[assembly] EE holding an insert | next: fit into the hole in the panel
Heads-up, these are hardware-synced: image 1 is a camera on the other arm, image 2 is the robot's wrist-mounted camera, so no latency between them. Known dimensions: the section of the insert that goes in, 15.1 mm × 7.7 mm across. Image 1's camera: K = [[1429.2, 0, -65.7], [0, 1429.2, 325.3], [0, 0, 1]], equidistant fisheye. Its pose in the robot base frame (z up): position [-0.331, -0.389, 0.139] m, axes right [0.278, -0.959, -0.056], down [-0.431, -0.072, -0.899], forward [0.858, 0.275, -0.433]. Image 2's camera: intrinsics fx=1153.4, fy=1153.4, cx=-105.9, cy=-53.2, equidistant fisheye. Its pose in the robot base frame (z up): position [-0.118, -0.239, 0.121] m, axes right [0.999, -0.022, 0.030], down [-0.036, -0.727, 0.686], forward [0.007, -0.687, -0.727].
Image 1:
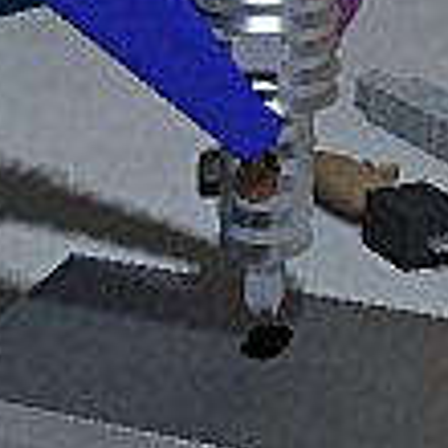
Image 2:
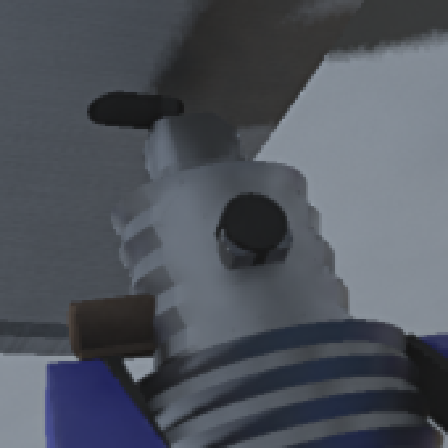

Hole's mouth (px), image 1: (266, 341)
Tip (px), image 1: (264, 306)
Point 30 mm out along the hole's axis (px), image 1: (273, 197)
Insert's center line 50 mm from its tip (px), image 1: (266, 56)
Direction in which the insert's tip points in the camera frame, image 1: [0.06, 0.93, 0.37]
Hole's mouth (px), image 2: (136, 111)
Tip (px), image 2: (185, 126)
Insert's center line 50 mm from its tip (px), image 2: (280, 424)
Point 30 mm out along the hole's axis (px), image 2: (170, 280)
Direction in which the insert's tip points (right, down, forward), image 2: [-0.10, -0.66, 0.74]
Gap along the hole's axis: 4.4 mm
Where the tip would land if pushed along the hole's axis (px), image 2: (179, 103)
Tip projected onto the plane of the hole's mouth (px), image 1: (263, 326)
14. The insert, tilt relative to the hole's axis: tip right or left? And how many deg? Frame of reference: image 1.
Right, 1°
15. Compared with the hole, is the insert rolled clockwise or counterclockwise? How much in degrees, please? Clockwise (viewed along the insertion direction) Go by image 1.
Counterclockwise, 12°
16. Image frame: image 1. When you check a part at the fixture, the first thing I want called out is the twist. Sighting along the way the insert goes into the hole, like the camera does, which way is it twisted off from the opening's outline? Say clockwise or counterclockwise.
counterclockwise
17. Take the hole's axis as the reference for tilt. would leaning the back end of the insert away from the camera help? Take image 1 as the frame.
no
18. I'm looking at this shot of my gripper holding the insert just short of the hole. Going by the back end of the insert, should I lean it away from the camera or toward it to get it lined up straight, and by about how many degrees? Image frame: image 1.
Toward the camera, 4°
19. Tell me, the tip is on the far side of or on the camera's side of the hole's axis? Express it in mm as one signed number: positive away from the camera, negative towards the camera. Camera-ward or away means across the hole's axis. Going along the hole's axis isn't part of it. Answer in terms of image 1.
6.7
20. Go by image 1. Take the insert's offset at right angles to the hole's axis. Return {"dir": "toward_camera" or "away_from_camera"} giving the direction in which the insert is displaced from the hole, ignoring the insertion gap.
{"dir": "away_from_camera"}
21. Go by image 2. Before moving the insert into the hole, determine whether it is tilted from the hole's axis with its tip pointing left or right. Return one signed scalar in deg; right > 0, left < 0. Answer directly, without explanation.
-4
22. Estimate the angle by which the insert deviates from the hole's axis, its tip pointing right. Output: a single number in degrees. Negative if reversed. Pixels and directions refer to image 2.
-4
